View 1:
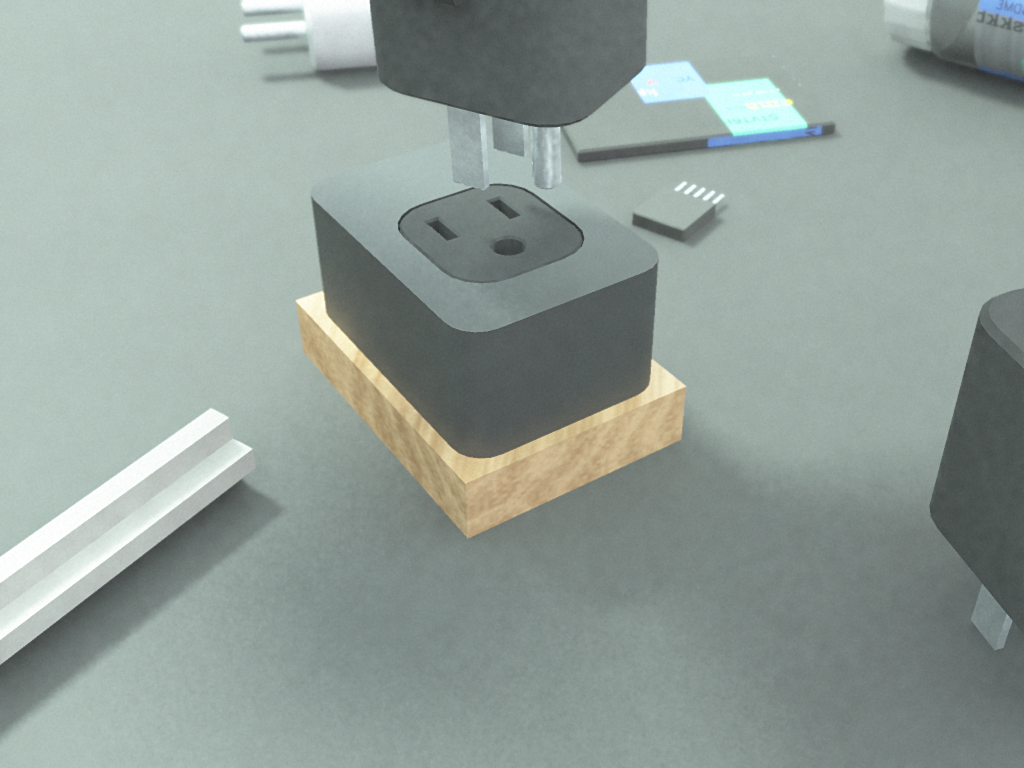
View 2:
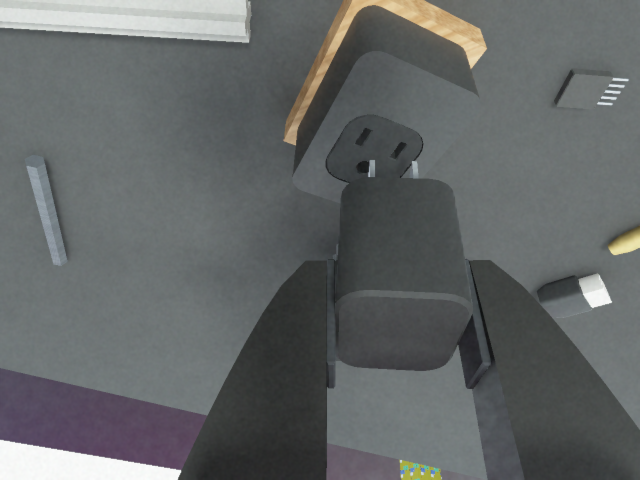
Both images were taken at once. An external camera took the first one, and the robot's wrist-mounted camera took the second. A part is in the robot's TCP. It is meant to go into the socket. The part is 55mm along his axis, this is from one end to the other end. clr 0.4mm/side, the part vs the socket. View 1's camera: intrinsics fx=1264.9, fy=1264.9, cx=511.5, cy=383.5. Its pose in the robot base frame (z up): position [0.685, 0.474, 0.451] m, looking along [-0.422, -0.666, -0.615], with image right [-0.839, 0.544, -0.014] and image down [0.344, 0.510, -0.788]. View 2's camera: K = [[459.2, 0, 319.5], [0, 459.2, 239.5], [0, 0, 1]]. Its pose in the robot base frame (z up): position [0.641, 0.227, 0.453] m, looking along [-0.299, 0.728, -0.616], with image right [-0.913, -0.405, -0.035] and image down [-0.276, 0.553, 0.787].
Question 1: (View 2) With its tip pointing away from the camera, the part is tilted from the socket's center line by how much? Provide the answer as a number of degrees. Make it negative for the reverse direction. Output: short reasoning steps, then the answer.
If it were straight, the part would be seen about 45° from end-on
It's seen about 43° from end-on
Its tail end leans 45 - 43 = 2° towards the camera, so its tip points away from the camera
So: 2

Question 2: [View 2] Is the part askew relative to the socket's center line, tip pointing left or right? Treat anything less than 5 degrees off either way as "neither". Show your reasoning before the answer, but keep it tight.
Tip at [390, 179]
50 mm back along its center line: [396, 319]
If it were straight, that would be at [402, 321]
The difference has a component of 5.6 px left
At about 4.07 px/mm, that's 5.6 / 4.07 = 1.4 mm
Its tail end leans asin(1.4 / 50) = 2° that way, so its tip points right
So: neither

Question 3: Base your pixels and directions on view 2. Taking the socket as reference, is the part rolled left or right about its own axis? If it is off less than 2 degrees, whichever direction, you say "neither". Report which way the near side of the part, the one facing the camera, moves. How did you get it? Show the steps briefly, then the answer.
Across its tip, its midline runs from [368, 179] to [413, 180]
Matched to the socket, that would run from [370, 172] to [409, 187]
So it's rolled about 25° left
So: left

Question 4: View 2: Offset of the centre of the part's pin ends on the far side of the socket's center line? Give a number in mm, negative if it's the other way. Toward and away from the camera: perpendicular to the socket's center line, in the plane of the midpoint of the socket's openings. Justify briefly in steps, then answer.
View 2: tip at [390, 179], socket at [373, 155]
View 1: tip at [517, 175], socket at [490, 230]
Let g be the gap along the axis, d the offset away from view 2's camera, and s the offset to the right in view 2
s ≈ 5.0 mm
In view 2 it looks 7.9 mm out along the axis: 0.66 g + 0.75 d - 0.02 s = 7.9
In view 1 it looks 9.1 mm out along the axis: 0.86 g - 0.22 d + 0.46 s = 9.1
Solving: g = 8.7 mm, d = 3.0 mm
So: 3.0
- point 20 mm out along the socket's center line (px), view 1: [486, 123]
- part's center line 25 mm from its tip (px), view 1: [510, 34]
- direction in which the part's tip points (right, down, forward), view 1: [0.05, 0.78, 0.63]
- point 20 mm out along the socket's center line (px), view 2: [375, 201]
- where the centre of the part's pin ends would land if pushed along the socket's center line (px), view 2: [389, 161]
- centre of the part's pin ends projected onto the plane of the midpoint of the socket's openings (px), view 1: [517, 219]
